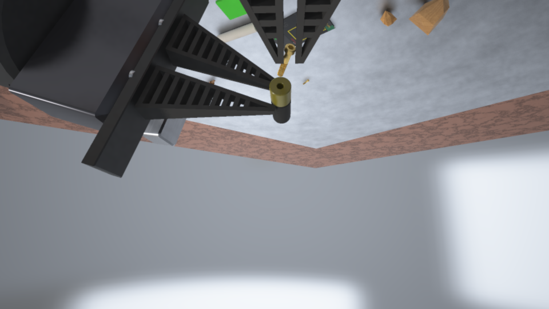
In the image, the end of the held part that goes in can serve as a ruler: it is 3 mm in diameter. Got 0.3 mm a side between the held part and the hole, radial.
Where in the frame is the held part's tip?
(280, 74)

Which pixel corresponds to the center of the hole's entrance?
(280, 85)

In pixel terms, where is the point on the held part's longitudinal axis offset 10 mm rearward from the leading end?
(286, 59)

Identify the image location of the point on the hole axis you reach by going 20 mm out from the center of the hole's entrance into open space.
(278, 58)

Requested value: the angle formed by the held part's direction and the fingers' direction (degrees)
17°

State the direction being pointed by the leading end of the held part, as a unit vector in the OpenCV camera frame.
[-0.25, 0.37, 0.89]

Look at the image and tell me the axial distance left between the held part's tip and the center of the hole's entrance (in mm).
6 mm

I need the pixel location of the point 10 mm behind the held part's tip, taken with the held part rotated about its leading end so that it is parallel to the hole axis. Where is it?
(279, 60)

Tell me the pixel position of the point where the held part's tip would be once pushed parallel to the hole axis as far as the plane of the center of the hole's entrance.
(280, 81)

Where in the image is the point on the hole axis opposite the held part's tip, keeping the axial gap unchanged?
(279, 78)

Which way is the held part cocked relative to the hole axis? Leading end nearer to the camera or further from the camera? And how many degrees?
Nearer, 4°

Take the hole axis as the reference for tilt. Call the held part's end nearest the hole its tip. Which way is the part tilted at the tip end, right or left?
Left

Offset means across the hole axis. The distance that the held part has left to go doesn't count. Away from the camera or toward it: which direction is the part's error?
Away from the camera.

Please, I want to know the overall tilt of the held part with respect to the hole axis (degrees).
18°
